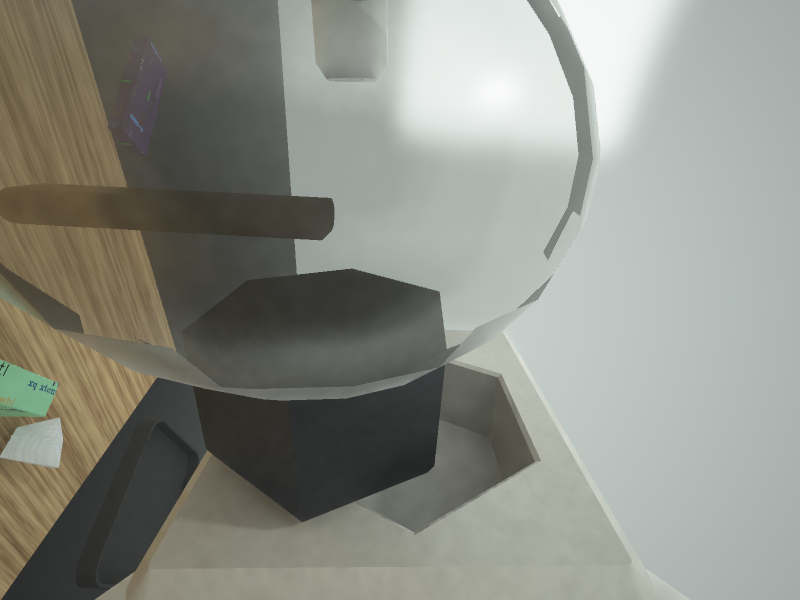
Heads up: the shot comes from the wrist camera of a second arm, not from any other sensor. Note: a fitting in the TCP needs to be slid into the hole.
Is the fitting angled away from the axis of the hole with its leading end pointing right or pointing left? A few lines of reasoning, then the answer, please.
Leading end at [333, 422]
30 mm back along its center line: [325, 173]
If it were straight, that would be at [315, 173]
The difference has a component of 9.5 px right
At about 10.62 px/mm, that's 9.5 / 10.62 = 0.9 mm
Its back end leans asin(0.9 / 30) = 2° that way, so its leading end points left
Final answer: left

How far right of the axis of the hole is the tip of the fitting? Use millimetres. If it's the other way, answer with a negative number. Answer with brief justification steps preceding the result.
Leading end at [333, 422], hole at [408, 410]
Gap along the axis ≈ 0.6 mm
Pushed straight in, it lands at [334, 425]
Its miss has a component of 74.4 px left
Scale that way ≈ 7.63 px/mm
Offset = 74.4 / 7.63 = 9.8 mm
Final answer: -9.8

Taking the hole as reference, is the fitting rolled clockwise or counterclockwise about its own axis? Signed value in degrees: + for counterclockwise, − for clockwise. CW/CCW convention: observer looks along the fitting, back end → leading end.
-4

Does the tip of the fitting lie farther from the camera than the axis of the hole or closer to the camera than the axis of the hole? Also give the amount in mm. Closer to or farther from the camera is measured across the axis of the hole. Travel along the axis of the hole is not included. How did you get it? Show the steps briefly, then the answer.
Leading end at [333, 422], hole at [408, 410]
Gap along the axis ≈ 0.6 mm
Pushed straight in, it lands at [334, 425]
Its miss has a component of 11.7 px closer to the camera
Scale that way ≈ 5.22 px/mm
Offset = 11.7 / 5.22 = 2.2 mm
Final answer: 2.2 mm closer
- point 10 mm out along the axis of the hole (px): [409, 346]
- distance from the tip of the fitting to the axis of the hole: 10.0 mm
